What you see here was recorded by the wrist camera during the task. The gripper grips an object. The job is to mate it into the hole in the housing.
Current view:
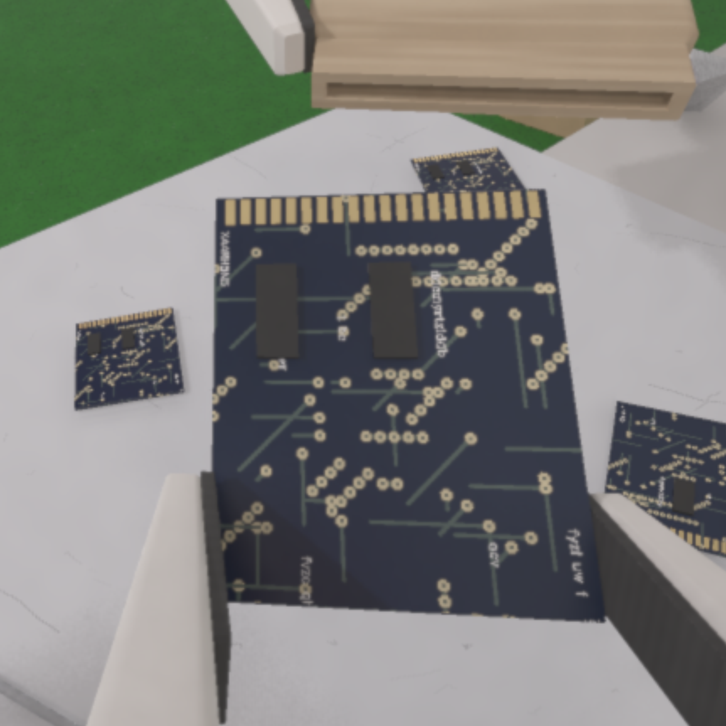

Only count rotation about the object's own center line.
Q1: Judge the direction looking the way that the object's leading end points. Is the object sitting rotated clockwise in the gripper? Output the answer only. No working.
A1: No
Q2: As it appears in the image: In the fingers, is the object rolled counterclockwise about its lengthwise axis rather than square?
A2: Yes
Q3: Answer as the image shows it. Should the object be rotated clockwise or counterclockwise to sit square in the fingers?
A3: Clockwise
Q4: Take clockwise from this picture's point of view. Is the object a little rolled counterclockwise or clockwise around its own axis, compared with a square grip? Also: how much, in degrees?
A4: 9.6° counterclockwise
